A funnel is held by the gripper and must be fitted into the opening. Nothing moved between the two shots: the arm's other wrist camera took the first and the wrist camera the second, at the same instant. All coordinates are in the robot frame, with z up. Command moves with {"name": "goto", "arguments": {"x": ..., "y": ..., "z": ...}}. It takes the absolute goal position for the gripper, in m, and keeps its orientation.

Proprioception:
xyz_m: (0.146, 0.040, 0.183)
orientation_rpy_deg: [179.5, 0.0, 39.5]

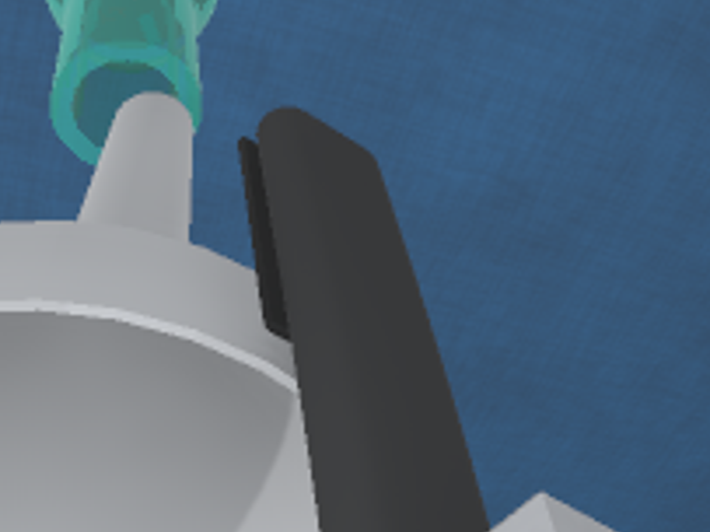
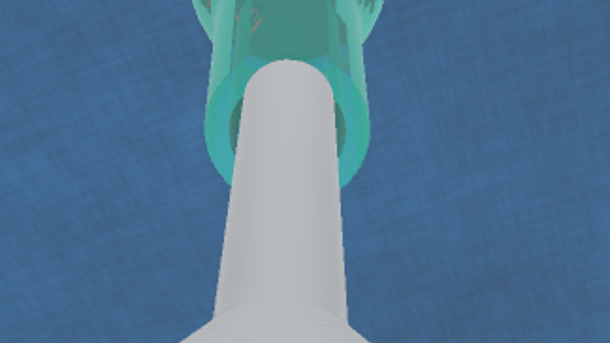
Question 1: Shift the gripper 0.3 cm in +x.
{"name": "goto", "arguments": {"x": 0.149, "y": 0.040, "z": 0.183}}
